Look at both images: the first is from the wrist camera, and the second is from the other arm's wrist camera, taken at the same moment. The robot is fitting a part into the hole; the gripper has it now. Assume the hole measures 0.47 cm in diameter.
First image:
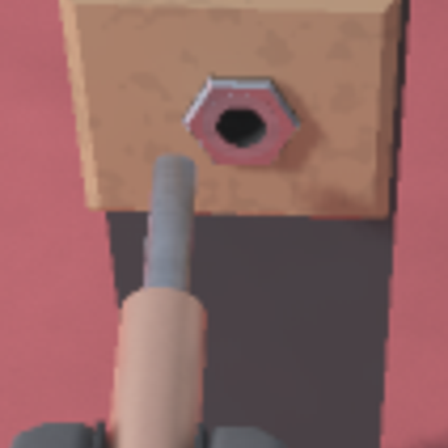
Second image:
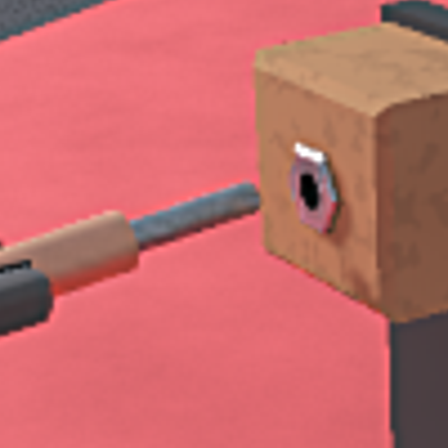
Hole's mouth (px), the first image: (241, 127)
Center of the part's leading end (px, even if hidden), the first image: (175, 164)
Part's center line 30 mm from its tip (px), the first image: (155, 429)
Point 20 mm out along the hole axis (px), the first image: (229, 277)
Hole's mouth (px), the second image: (309, 191)
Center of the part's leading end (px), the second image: (255, 195)
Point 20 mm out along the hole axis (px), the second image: (159, 227)
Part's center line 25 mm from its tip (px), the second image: (70, 258)
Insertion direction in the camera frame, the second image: [0.87, -0.27, 0.41]
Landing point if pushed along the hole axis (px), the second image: (285, 188)
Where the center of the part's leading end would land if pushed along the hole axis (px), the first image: (179, 136)
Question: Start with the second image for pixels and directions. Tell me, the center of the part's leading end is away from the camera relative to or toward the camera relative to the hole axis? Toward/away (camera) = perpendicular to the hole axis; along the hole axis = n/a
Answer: Away
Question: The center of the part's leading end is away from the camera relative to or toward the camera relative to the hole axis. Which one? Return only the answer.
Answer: Away
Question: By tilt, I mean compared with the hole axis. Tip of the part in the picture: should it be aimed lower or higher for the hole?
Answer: lower
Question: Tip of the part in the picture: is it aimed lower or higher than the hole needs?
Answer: higher
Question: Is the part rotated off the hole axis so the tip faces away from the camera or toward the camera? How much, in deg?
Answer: Toward, 0.8°
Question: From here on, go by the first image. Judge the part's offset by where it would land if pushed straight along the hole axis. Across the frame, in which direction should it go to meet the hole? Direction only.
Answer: right
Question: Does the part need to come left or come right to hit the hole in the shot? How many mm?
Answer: Right, 6 mm
